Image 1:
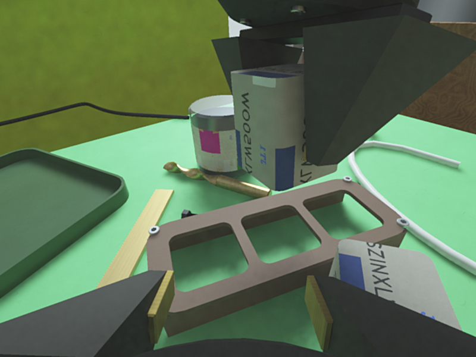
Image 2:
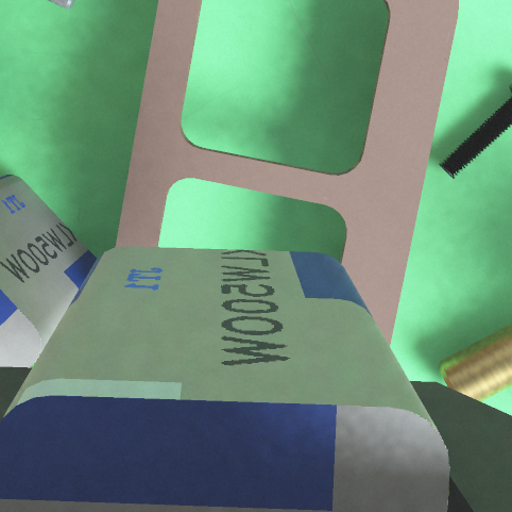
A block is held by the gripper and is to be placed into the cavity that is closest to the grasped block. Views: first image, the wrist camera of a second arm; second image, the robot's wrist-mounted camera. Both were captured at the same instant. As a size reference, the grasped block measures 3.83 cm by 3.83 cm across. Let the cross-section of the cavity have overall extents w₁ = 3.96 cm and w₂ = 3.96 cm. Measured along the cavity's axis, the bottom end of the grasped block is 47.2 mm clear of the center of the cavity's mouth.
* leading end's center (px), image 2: (216, 376)
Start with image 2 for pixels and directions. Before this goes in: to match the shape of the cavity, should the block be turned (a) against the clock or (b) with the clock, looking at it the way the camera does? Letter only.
b
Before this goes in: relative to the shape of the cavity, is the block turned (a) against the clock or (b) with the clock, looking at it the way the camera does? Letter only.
a
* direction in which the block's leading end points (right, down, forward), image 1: [0.07, 0.87, 0.48]
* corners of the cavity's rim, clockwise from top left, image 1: (238, 217), (291, 203), (325, 244), (263, 266)
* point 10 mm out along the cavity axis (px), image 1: (280, 218)
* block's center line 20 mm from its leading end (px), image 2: (216, 452)
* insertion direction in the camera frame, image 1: [0.03, 0.82, 0.57]
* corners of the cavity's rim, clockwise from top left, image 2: (168, 173), (352, 210), (316, 390), (137, 349)
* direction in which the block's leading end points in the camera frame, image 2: [0.01, -0.07, 1.00]
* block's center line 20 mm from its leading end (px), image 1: (285, 127)
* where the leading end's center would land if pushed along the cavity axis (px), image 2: (240, 280)
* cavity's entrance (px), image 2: (242, 281)
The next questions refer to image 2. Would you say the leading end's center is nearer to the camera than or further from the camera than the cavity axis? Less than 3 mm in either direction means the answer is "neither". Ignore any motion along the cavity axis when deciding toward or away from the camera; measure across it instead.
neither
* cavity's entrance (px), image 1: (279, 230)
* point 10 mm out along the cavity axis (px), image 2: (238, 296)
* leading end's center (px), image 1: (284, 165)
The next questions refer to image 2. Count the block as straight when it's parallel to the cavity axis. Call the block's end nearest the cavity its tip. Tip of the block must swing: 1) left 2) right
2
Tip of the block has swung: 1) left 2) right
1
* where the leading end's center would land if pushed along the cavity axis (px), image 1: (279, 230)
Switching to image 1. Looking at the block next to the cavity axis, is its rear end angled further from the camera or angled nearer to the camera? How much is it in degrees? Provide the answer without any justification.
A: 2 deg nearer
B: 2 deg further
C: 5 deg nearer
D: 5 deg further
D
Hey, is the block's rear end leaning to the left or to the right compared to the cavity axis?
left
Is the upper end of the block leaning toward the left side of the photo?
Yes
